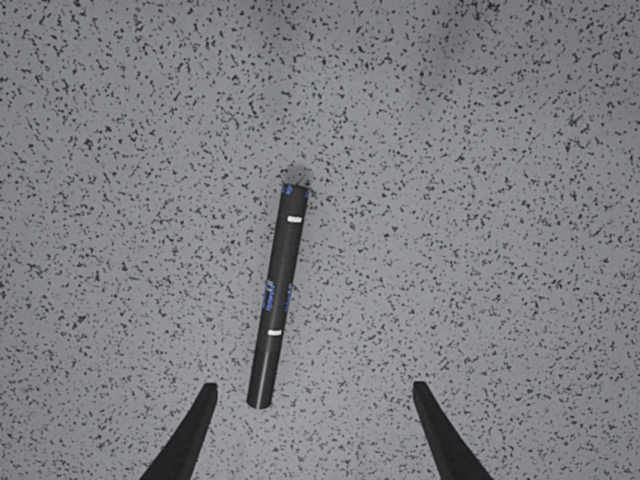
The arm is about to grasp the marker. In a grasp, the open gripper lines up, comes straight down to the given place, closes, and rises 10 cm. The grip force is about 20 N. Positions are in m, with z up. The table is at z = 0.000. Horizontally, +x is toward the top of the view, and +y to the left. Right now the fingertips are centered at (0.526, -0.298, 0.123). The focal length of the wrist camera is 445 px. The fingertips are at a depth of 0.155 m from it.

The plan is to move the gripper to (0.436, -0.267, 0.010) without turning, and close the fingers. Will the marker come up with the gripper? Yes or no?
No
